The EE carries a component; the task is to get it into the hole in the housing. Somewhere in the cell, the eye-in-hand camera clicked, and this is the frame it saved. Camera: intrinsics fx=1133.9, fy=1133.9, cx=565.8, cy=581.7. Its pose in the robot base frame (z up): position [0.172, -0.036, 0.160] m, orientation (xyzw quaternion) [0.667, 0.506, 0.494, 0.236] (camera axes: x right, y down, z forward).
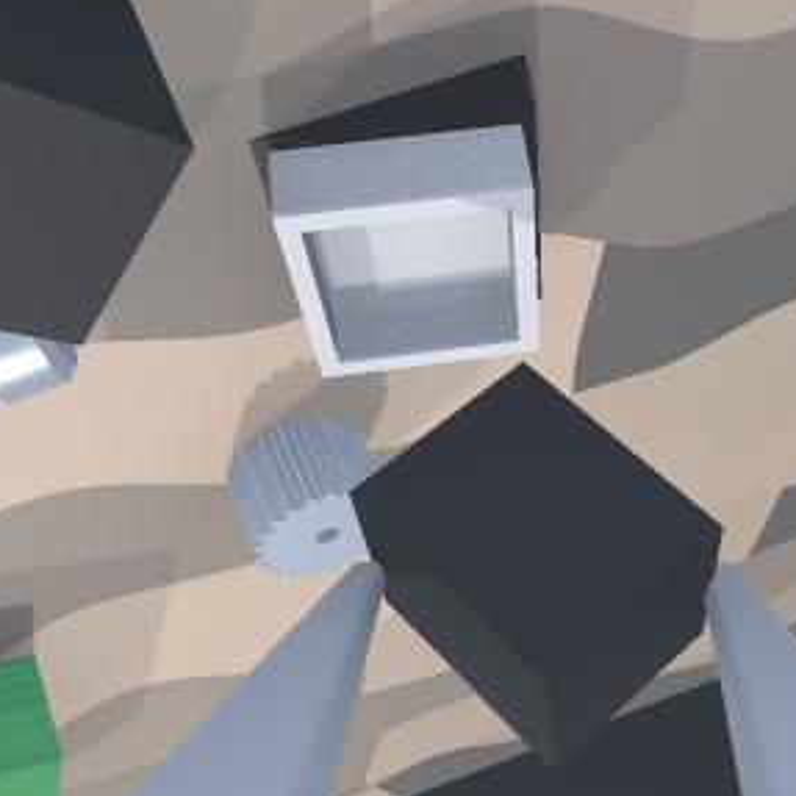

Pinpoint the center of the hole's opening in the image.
[419, 291]
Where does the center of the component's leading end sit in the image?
[451, 487]
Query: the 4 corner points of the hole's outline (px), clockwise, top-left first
[300, 232], [511, 207], [519, 341], [338, 363]
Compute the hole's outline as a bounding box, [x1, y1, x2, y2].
[300, 207, 519, 363]
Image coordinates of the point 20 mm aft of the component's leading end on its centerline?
[533, 563]
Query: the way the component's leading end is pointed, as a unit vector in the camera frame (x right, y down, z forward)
[-0.69, -0.63, 0.35]
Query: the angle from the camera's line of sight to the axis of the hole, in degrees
49
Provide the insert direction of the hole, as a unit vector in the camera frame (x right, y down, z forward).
[-0.15, -0.89, 0.44]
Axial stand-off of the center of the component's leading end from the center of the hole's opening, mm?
44.0 mm
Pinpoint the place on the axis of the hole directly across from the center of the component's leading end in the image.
[444, 495]
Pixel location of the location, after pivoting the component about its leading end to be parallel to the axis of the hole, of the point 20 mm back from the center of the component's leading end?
[464, 595]
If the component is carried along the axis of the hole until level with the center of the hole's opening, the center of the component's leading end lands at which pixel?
[424, 281]
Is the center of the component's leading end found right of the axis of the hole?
yes
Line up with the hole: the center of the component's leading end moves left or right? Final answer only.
left
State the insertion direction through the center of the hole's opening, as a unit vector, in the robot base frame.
[0.00, 0.28, -0.96]
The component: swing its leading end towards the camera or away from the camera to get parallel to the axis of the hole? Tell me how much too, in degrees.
4 degrees towards
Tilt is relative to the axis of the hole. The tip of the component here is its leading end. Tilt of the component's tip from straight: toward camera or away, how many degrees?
Away, 4°
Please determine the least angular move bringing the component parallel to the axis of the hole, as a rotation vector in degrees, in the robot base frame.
[35, 2, 1]
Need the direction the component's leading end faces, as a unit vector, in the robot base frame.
[0.04, -0.32, -0.95]
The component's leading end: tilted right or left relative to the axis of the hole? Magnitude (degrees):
35 degrees left
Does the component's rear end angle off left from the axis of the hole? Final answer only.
no
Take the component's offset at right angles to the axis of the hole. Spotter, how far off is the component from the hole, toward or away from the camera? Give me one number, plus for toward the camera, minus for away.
+2.3 mm
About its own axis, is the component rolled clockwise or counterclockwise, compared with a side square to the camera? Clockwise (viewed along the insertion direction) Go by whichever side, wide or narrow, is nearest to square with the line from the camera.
clockwise
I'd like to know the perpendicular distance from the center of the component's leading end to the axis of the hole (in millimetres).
2.6
